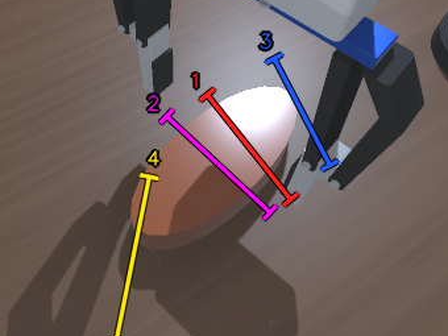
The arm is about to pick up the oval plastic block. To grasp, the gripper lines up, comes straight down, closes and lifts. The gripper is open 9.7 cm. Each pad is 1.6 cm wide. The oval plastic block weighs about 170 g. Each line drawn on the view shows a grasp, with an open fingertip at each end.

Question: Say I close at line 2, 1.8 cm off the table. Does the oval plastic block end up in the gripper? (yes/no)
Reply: yes
